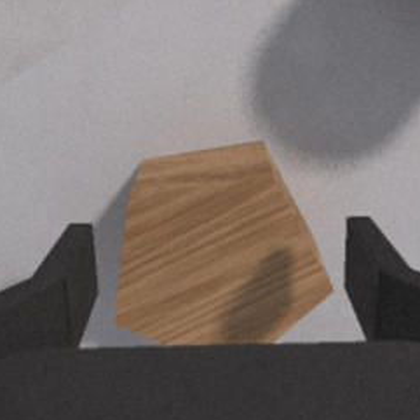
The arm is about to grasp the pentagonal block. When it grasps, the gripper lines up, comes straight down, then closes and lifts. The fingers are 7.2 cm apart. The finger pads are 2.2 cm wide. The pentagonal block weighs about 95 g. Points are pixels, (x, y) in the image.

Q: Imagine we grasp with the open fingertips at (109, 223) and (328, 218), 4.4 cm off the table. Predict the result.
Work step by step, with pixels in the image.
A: Way in: clear.
Between the pads: nothing. They close 0.5 cm short of it.
Answer: The fingers miss it, and close on air.
